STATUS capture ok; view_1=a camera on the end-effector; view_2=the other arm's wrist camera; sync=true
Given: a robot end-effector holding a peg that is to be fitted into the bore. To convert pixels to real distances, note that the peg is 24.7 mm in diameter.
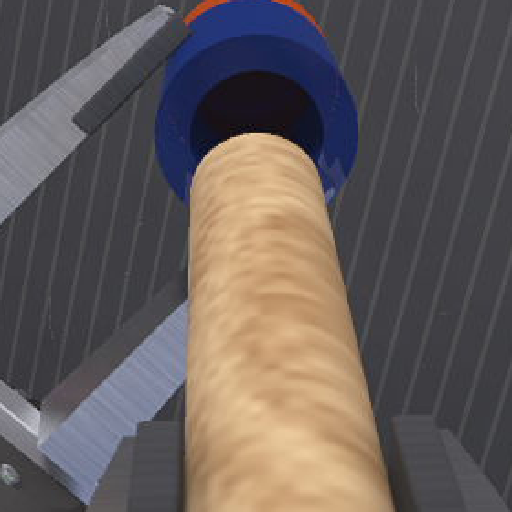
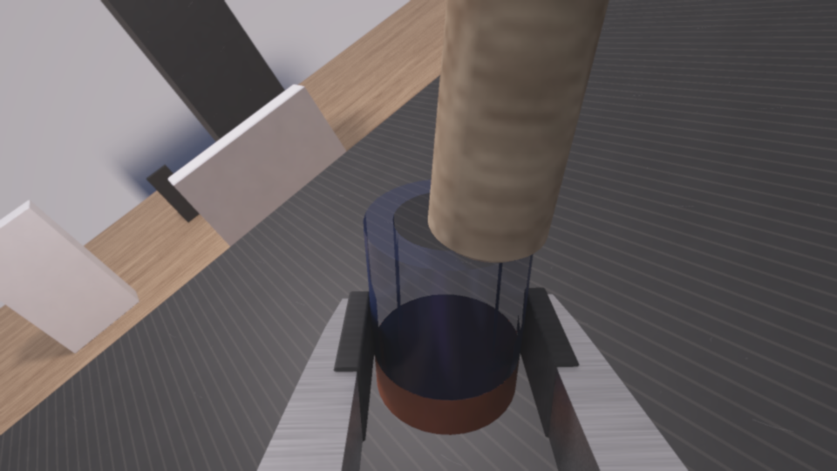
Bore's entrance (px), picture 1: (256, 137)
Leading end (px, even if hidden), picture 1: (255, 190)
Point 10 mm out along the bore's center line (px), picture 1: (259, 153)
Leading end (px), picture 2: (486, 230)
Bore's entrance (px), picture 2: (449, 218)
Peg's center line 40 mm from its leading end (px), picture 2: (519, 33)
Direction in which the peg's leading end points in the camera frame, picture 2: [-0.06, 0.80, 0.60]
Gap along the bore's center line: 0.001 m
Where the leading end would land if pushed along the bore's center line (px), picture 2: (486, 235)
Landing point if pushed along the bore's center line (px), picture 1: (255, 188)

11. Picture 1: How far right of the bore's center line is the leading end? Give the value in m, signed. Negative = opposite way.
-0.001

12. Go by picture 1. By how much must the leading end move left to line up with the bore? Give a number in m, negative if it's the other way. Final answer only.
-0.001

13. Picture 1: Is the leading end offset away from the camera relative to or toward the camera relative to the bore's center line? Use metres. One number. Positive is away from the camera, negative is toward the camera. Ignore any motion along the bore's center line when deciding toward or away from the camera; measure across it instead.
0.010

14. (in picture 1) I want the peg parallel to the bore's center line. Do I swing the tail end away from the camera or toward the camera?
Toward

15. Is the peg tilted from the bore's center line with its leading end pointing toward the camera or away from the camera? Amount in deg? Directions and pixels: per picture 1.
Toward, 5°

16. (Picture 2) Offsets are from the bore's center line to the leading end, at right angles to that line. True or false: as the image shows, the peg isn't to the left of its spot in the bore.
True

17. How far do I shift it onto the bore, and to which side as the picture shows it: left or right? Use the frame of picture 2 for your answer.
8 mm to the left
